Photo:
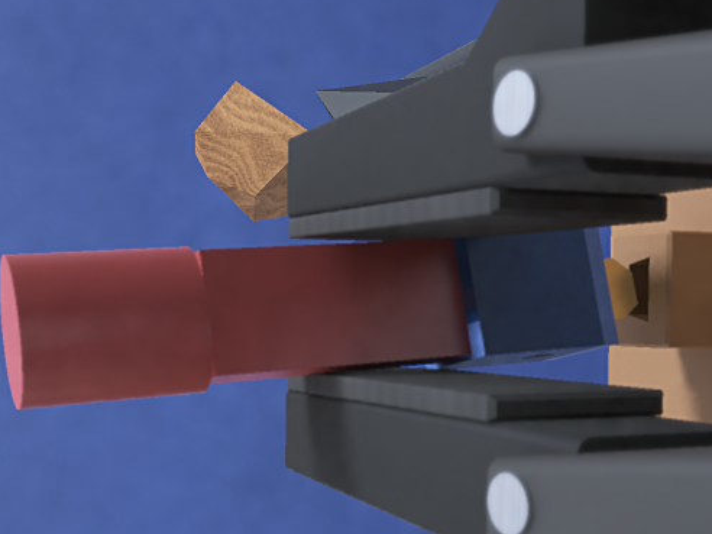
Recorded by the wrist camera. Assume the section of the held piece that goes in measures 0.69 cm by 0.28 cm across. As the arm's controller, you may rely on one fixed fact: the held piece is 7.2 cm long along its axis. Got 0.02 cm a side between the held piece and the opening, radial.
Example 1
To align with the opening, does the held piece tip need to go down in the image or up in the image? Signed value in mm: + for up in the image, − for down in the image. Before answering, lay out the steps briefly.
Leading end at (630, 289), opening at (638, 289)
Gap along the axis ≈ 1.1 mm
Pushed straight in, it lands at (637, 289)
Its miss has a component of 0.0 px up in the image
Scale that way ≈ 8.71 px/mm
Offset = 0.0 / 8.71 = 0.0 mm
So: 0.0

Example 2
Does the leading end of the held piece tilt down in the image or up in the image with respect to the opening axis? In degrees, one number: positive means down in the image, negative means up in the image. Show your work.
Leading end at (630, 289)
50 mm back along its center line: (229, 316)
If it were straight, that would be at (230, 285)
The difference has a component of 31.4 px down in the image
At about 10.05 px/mm, that's 31.4 / 10.05 = 3.1 mm
Its back end leans asin(3.1 / 50) = 4° that way, so its leading end points up in the image
So: -4

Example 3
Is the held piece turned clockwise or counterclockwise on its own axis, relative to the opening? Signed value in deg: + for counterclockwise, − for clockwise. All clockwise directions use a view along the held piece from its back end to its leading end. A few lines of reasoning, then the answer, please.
Across its leading end, its midline runs from (627, 274) to (632, 305)
Matched to the opening, that would run from (629, 273) to (630, 305)
So it's rolled about 12° counterclockwise
So: 12

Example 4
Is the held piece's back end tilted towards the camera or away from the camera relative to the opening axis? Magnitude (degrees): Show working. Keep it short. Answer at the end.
If it were straight, the held piece would be seen about 47° from end-on
It's seen about 48° from end-on
Its back end leans 48 - 47 = 1° away from the camera, so its leading end points towards the camera
So: 1° away
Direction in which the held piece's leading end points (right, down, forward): [0.94, -0.07, 0.34]
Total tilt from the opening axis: 4°
